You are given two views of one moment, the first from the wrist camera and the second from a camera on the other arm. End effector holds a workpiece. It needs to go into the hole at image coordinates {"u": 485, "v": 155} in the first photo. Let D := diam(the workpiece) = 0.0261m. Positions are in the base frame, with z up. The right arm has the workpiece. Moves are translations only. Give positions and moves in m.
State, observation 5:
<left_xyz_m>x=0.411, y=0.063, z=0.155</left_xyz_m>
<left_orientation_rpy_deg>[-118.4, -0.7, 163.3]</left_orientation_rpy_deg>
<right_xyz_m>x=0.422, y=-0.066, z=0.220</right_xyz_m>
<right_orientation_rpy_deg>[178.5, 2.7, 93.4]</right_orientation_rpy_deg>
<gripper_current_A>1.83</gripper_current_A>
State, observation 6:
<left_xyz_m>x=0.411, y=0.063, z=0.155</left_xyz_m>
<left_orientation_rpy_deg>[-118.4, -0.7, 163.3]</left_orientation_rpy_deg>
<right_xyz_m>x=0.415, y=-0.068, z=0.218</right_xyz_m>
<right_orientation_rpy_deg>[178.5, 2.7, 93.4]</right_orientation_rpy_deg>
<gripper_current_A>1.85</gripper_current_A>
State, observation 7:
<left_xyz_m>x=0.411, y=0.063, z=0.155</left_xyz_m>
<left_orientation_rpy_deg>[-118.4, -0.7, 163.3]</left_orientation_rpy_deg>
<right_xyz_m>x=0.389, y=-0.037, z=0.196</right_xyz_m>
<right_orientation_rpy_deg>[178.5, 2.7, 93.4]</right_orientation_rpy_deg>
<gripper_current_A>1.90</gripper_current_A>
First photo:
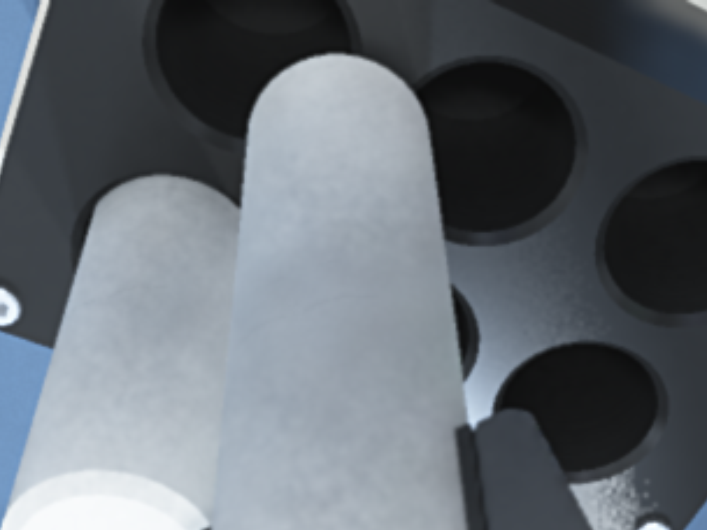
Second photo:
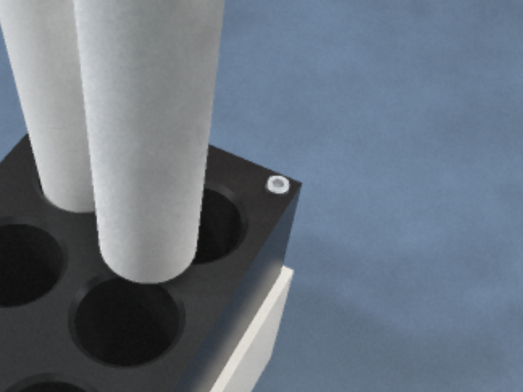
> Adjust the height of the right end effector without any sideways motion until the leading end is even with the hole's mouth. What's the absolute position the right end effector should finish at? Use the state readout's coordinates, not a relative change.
x=0.389, y=-0.037, z=0.194
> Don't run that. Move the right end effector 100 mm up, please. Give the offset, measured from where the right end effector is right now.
x=0.000, y=0.000, z=0.100
